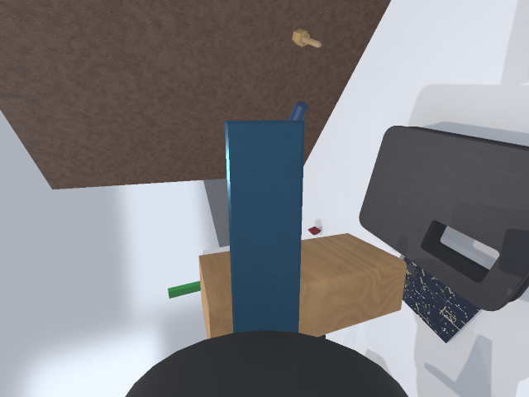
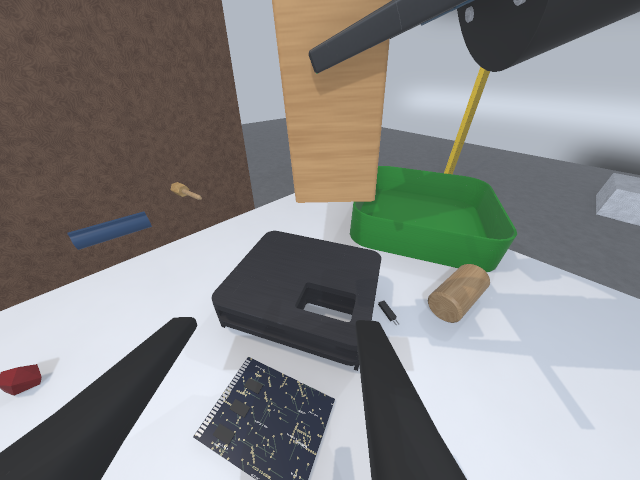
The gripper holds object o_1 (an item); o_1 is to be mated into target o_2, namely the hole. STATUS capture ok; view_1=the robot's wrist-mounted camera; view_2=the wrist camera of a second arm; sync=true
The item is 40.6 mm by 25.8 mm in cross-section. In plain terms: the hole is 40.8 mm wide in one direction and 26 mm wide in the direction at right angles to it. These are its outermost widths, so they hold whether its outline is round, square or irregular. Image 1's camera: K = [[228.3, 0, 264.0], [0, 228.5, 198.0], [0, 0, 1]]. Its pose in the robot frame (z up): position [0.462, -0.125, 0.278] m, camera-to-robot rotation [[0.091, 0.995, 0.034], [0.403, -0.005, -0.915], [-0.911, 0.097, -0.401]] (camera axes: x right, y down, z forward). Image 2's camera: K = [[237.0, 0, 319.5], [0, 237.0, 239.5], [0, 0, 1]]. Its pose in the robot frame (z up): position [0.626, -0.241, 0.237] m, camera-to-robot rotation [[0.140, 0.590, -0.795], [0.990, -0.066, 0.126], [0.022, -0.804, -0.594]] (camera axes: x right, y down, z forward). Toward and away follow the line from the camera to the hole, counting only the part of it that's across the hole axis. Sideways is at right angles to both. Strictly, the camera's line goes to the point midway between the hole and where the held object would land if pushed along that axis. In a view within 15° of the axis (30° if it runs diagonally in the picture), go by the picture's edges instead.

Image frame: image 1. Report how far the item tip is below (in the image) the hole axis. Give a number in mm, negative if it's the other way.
-4.7

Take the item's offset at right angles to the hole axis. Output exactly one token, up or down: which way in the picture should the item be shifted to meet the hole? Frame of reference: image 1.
down

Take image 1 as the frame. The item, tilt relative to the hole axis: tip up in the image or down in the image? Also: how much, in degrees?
3.2 degrees down

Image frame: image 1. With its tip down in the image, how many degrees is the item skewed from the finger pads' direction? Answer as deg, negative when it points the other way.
0.3

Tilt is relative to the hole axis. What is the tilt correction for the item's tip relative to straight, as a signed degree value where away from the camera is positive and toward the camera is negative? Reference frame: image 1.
+2.8°

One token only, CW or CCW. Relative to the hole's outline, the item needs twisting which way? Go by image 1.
CW

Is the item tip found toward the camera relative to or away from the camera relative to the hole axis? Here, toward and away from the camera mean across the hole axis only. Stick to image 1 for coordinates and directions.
Toward

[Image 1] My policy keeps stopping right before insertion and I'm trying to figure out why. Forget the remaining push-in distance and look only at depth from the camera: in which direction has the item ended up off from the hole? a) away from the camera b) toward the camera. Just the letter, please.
b
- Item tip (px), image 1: (369, 267)
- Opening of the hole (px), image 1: (454, 249)
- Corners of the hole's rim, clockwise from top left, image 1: (432, 218), (501, 252), (479, 284), (419, 247)
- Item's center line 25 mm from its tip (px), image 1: (330, 275)
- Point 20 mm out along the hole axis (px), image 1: (437, 255)
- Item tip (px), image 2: (334, 191)
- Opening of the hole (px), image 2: (326, 300)
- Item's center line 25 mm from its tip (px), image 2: (334, 143)
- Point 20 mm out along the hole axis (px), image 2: (327, 281)
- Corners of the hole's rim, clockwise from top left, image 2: (306, 281), (357, 294), (350, 322), (293, 307)
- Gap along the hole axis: 83.5 mm
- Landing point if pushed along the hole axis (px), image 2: (328, 293)
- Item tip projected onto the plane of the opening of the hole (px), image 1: (458, 240)
